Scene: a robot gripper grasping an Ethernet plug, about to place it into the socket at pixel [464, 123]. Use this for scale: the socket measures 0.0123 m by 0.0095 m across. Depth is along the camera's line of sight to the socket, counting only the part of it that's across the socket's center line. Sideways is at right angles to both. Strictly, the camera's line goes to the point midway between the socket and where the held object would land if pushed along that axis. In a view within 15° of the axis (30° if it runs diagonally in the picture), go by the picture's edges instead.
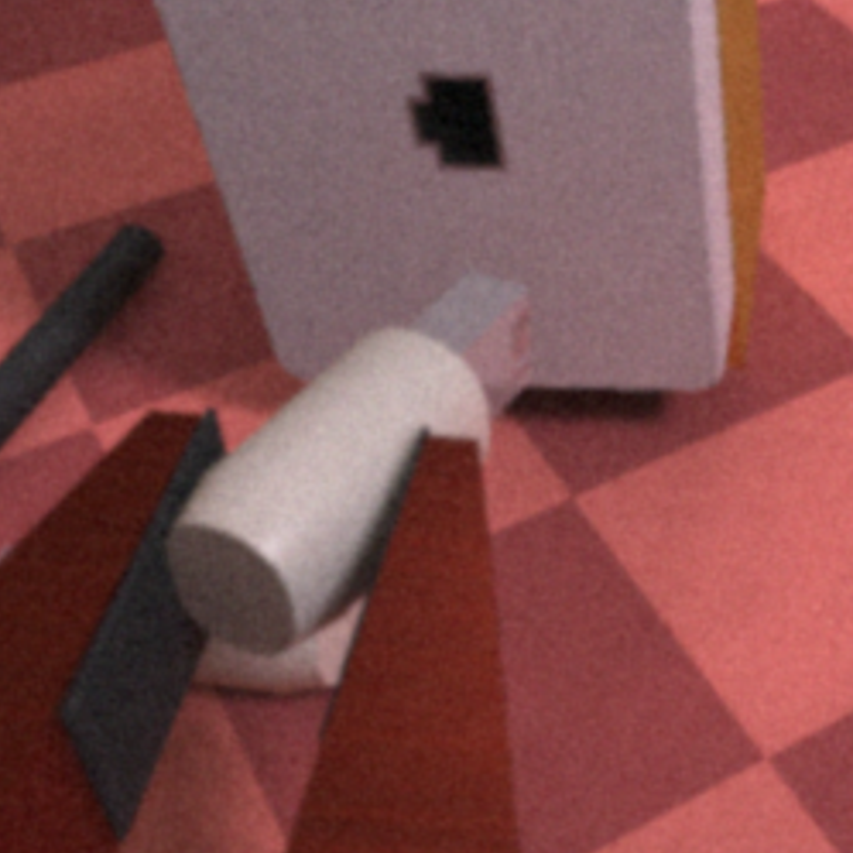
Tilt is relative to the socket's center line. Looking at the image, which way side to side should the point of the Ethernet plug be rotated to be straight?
Left
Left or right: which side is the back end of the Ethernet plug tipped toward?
Left
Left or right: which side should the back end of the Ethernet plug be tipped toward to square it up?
Right
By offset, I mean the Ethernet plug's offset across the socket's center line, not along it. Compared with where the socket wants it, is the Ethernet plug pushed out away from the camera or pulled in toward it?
Pulled in
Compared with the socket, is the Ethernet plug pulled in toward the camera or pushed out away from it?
Pulled in
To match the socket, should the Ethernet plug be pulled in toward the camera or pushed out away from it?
Pushed out
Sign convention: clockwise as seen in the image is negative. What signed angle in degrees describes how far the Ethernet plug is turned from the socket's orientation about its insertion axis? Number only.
-5
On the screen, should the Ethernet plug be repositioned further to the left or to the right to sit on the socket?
It should be repositioned further to the left.
